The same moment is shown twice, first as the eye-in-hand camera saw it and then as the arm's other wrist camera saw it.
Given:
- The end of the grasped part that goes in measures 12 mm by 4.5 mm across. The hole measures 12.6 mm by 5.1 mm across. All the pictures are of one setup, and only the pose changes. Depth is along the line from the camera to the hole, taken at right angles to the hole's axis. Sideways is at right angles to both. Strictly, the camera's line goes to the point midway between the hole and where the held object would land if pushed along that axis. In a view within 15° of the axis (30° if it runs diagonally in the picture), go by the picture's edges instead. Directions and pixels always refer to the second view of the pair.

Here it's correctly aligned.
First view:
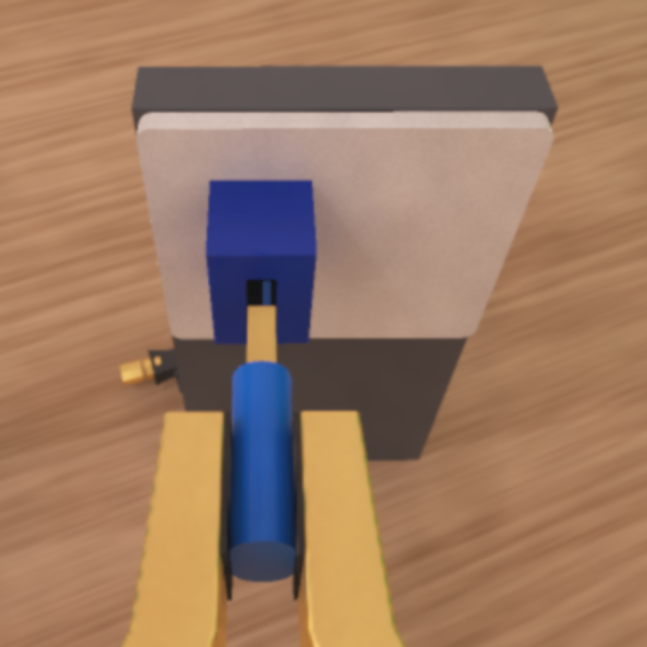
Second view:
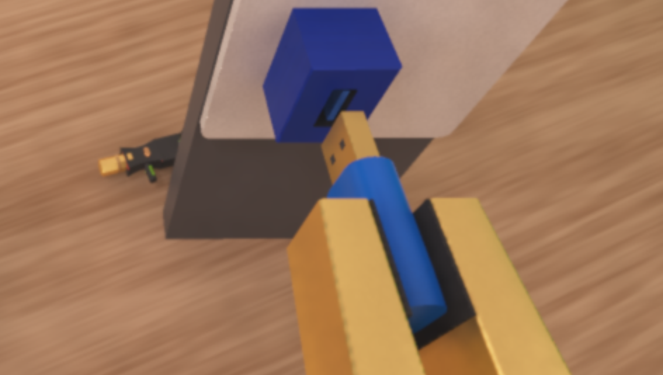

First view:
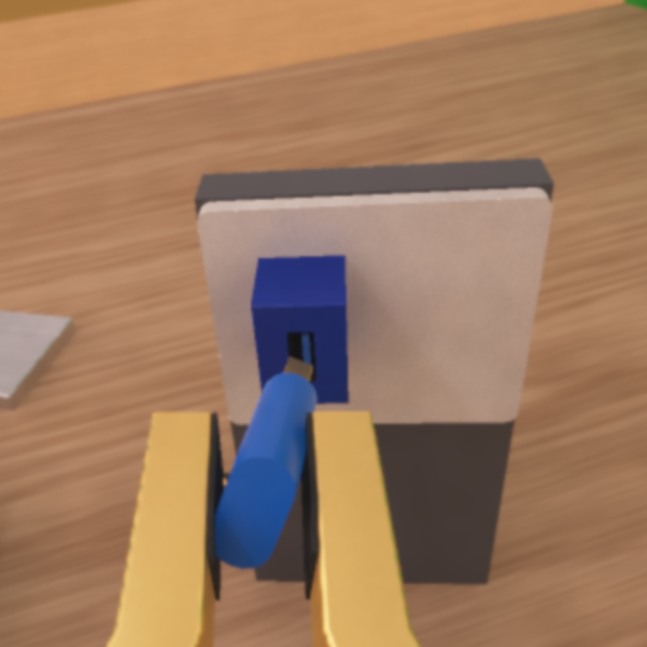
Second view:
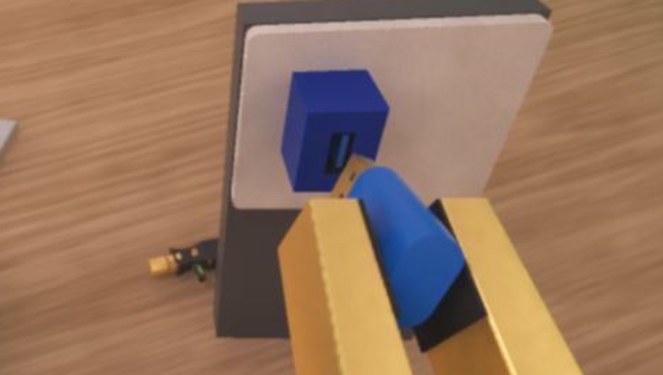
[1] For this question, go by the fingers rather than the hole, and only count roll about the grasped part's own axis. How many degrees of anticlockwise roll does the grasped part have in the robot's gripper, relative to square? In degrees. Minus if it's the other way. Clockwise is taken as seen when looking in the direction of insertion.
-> -19
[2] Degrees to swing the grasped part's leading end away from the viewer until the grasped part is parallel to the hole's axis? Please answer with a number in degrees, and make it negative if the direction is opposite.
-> -18
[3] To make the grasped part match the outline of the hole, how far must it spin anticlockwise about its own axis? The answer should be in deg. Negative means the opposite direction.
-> 21
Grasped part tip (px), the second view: [349, 180]

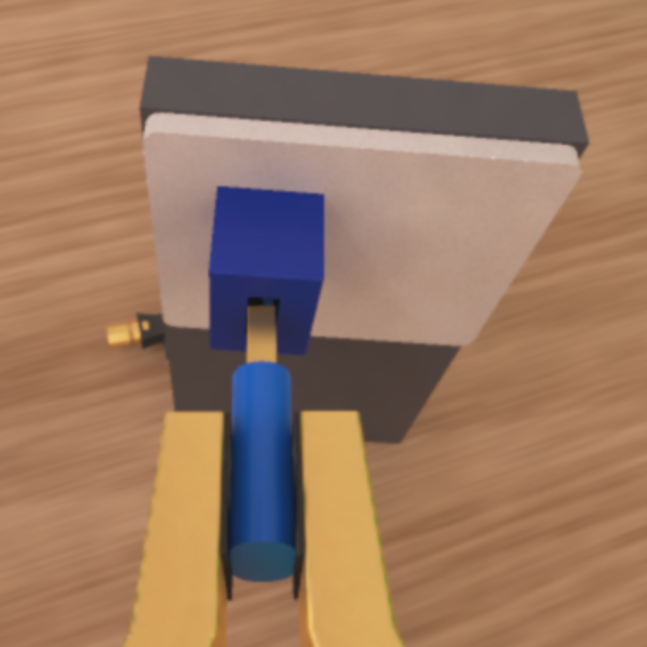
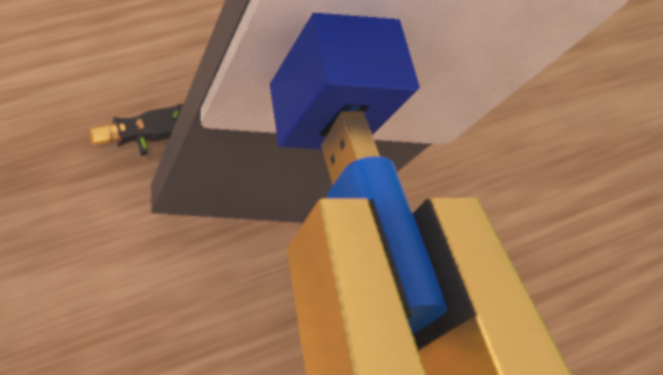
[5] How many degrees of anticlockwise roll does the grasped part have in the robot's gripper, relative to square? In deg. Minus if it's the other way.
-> 0
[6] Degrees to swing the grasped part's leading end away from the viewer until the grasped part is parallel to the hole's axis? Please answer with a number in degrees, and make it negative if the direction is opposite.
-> -4
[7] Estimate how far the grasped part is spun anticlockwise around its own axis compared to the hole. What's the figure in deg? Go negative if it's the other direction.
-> 4
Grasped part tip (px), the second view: [341, 128]
